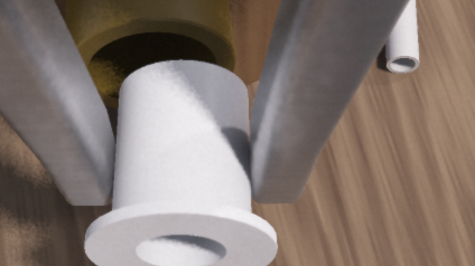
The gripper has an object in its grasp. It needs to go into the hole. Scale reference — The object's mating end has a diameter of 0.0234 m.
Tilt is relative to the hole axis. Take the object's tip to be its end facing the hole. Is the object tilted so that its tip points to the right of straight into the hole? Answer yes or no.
yes

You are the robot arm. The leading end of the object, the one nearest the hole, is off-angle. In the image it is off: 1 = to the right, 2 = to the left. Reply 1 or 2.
1

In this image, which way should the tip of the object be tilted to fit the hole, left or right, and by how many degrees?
Left, 5 degrees

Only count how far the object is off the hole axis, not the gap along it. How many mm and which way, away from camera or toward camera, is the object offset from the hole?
0.6 mm toward the camera.

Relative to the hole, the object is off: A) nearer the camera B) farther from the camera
A

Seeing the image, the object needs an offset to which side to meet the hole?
The left

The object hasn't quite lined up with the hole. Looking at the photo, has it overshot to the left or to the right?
It has overshot to the right.
